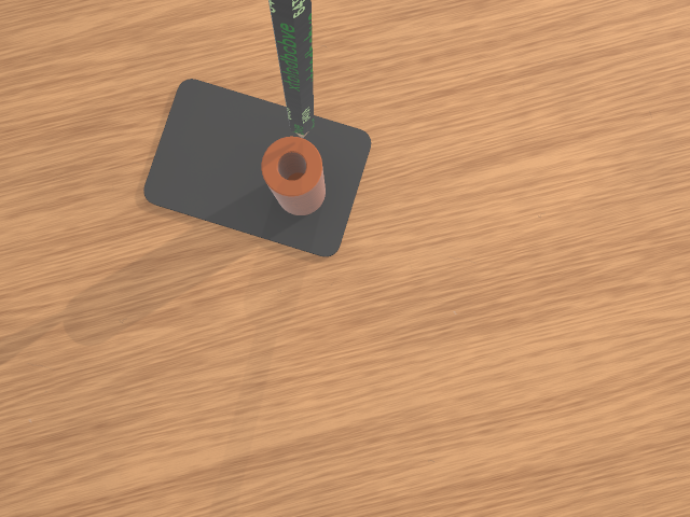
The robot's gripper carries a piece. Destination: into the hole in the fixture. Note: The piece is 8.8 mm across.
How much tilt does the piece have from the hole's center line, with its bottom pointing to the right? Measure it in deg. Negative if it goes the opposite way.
-2

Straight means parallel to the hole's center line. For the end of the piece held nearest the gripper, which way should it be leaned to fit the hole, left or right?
left

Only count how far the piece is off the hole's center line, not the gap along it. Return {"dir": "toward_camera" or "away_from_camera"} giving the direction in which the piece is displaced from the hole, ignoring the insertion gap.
{"dir": "away_from_camera"}
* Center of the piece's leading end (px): [302, 136]
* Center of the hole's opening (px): [291, 166]
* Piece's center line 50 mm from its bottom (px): [296, 77]
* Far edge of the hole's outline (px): [287, 152]
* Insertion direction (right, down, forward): [0.00, 0.07, 1.00]

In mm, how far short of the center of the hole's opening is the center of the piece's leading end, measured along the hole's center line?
Hard to tell from nearly end-on: roughly 0 to 5 mm. A look from the side would settle it.
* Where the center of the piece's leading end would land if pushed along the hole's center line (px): [302, 138]
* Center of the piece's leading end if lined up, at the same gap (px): [291, 164]
